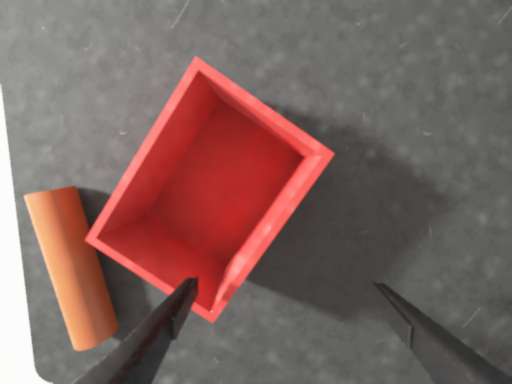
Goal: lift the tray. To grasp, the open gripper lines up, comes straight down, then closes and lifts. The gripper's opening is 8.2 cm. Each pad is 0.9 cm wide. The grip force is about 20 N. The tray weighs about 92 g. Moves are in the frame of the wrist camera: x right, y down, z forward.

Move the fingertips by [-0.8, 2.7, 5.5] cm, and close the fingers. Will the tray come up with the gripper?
No
